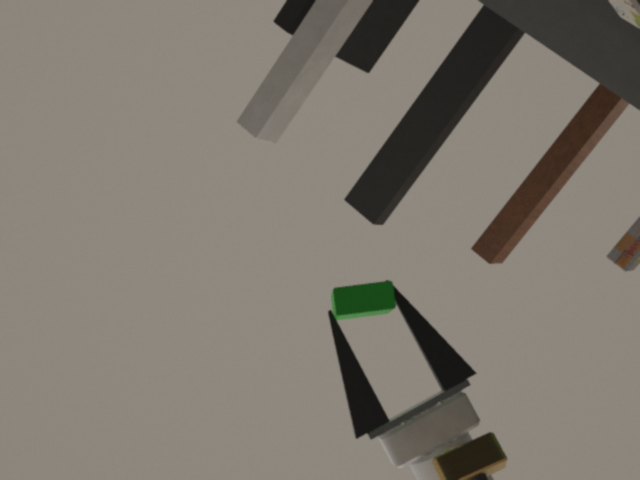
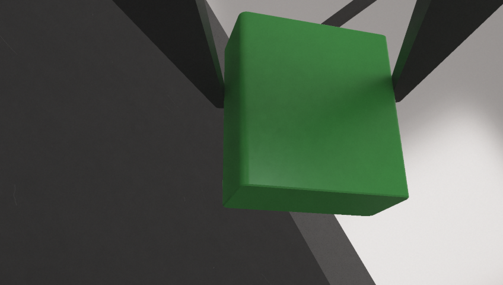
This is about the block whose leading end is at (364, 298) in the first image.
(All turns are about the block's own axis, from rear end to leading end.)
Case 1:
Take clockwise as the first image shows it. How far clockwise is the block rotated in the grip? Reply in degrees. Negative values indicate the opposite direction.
20
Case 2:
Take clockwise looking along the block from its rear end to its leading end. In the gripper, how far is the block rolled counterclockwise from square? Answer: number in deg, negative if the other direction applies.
20
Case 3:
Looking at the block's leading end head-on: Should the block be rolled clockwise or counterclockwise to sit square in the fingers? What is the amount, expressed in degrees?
counterclockwise, 20°
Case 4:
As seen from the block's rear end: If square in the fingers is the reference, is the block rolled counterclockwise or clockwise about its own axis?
counterclockwise
